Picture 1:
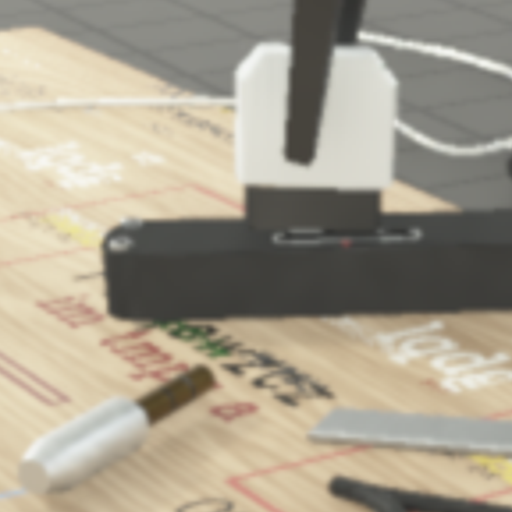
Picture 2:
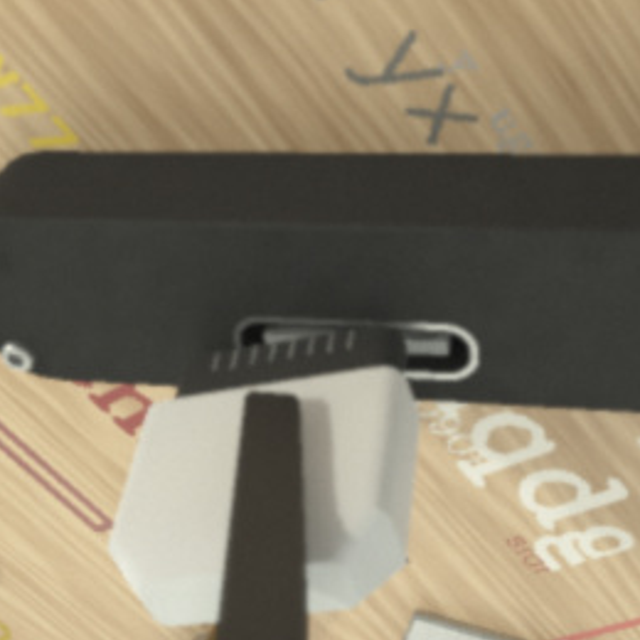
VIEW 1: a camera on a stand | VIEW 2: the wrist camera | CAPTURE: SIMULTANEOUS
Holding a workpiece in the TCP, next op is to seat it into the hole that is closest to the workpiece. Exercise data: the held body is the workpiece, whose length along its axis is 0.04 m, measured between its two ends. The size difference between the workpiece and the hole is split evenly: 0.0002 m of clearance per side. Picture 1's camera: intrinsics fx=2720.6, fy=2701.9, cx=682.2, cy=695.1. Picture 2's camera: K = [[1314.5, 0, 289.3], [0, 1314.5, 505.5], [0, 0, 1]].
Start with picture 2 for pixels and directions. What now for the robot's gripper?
Tilt the workpiece's back end 5 degrees to the left and 2 degrees further from the camera, pivoting on its leading end. Turn it 10 degrees clockwise, as seen from its back end. Move the workpiece 7.1 mm to the right and 3.0 mm nearer to the camera. Then slide it straight in.

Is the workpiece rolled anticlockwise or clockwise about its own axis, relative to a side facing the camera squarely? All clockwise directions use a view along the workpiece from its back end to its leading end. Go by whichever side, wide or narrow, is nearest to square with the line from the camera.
Anticlockwise

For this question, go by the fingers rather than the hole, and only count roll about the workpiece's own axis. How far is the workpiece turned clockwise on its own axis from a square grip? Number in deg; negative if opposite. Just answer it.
-24
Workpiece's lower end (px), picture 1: (312, 226)
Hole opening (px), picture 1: (347, 236)
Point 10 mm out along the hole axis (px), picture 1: (344, 193)
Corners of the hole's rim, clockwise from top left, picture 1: (278, 233), (416, 229), (416, 239), (276, 243)
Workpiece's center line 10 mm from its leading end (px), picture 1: (313, 183)
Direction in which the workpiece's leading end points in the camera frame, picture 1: [-0.09, 0.90, 0.43]
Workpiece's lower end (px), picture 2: (293, 359)
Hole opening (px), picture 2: (353, 348)
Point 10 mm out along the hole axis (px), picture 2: (337, 399)
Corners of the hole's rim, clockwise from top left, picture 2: (236, 321), (469, 330), (472, 375), (245, 364)
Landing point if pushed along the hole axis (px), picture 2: (297, 346)
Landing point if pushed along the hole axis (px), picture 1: (313, 237)
